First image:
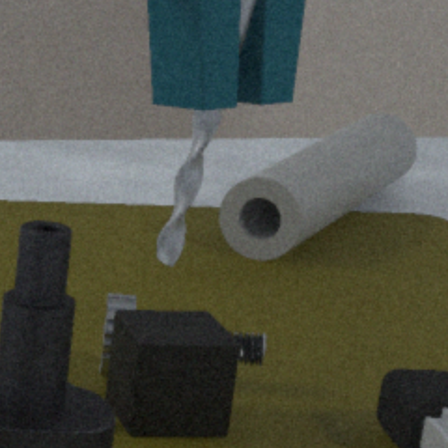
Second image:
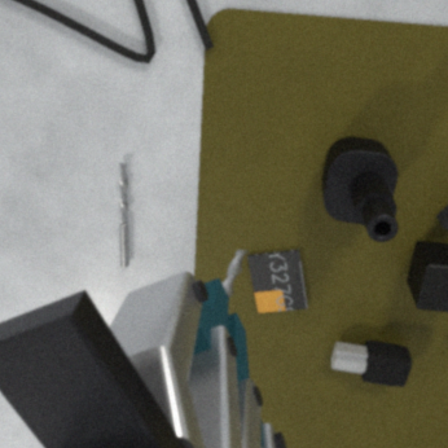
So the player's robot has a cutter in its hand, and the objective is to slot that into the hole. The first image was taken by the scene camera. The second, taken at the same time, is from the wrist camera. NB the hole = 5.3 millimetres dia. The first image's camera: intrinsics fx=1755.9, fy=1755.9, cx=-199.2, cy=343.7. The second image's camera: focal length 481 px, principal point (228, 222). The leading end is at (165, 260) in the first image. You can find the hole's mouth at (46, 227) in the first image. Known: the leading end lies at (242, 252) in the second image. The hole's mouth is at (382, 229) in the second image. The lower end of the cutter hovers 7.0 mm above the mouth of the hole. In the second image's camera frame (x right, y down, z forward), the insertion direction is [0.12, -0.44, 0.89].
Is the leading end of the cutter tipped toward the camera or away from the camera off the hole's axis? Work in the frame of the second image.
Toward
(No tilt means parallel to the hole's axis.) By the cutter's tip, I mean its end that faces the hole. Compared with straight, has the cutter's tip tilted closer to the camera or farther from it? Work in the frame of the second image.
Closer to the camera.
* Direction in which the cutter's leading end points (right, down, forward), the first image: [-0.17, 0.88, 0.44]
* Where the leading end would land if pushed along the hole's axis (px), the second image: (244, 241)
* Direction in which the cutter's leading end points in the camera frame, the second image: [0.25, -0.52, 0.82]
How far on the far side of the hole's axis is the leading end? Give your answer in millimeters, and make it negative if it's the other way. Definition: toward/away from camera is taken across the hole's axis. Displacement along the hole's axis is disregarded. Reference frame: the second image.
1
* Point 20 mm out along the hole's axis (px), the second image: (394, 261)
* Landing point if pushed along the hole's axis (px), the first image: (160, 301)
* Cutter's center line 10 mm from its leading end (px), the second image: (234, 270)
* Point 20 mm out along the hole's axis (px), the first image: (56, 121)
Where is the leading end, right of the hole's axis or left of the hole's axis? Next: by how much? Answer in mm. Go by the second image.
Left, 45 mm
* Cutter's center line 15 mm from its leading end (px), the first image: (190, 174)
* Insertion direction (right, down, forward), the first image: [-0.05, 0.94, 0.33]
